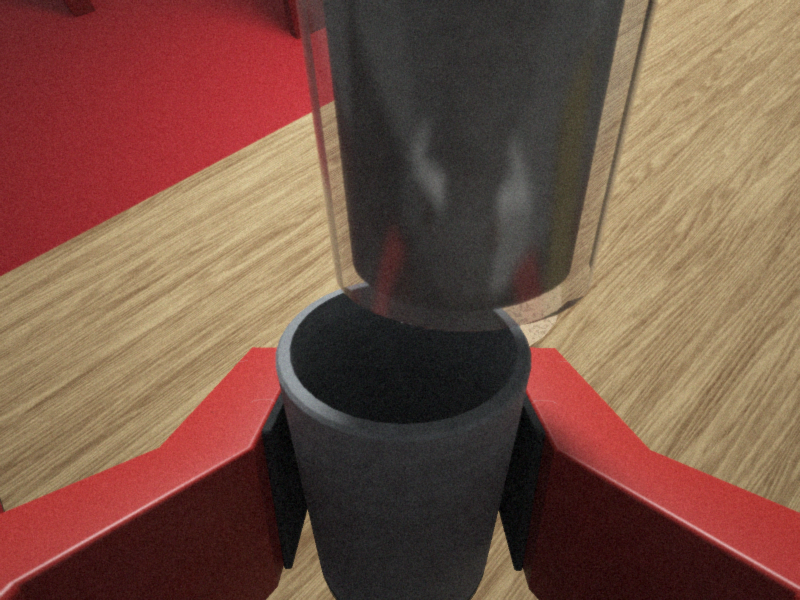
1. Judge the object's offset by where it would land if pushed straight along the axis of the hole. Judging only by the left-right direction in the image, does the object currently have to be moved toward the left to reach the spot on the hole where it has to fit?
Yes
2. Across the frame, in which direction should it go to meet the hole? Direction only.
left
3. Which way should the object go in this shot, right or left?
It should go left.
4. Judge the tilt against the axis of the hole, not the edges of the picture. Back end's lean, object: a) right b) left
b
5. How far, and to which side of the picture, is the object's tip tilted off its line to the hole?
2.3° to the right
